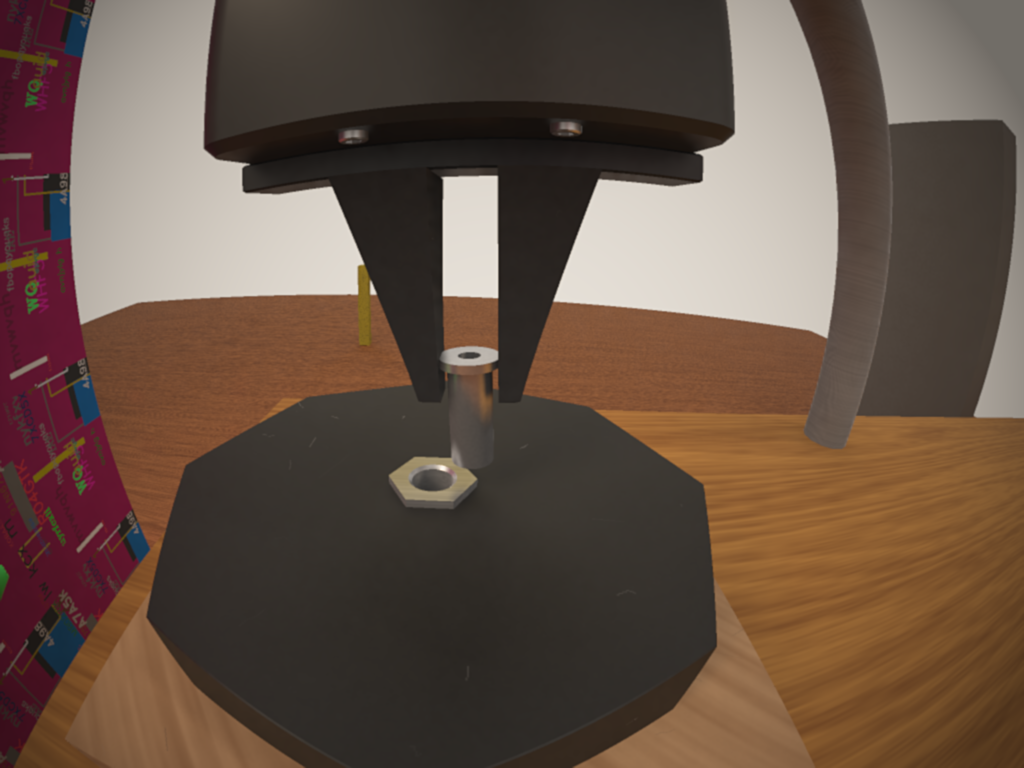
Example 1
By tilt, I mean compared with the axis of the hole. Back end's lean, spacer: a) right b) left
b
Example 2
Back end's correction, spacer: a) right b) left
a
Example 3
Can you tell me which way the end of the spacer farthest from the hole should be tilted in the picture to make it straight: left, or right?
Right
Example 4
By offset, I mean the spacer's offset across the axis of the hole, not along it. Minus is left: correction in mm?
-9.7 mm
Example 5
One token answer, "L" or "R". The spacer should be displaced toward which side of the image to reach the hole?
L
